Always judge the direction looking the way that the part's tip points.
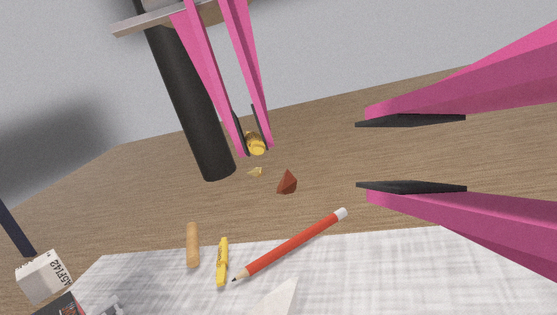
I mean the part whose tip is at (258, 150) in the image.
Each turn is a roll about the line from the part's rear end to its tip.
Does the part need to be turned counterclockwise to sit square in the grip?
No

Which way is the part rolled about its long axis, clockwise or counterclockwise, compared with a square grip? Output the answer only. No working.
Counterclockwise
